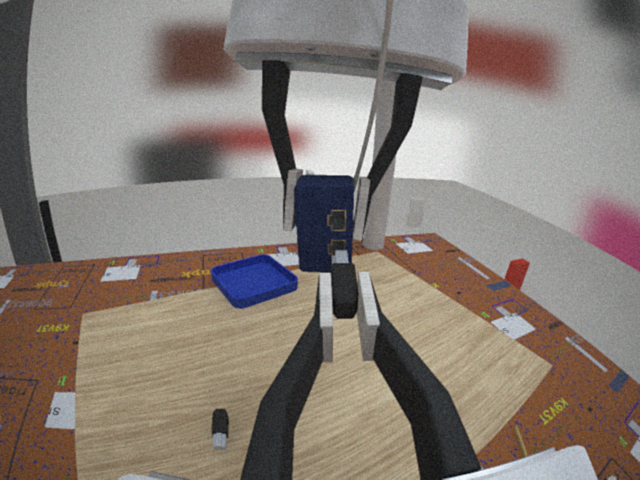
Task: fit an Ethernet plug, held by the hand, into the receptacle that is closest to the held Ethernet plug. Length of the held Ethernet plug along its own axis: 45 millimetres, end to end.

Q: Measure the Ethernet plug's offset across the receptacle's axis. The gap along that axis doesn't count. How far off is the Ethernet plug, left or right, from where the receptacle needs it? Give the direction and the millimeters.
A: 2.1 mm right

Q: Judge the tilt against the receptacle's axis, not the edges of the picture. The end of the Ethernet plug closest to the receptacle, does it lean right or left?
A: It leans left.

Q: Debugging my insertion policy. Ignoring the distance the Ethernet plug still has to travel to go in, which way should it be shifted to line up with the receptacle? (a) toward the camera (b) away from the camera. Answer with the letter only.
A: a
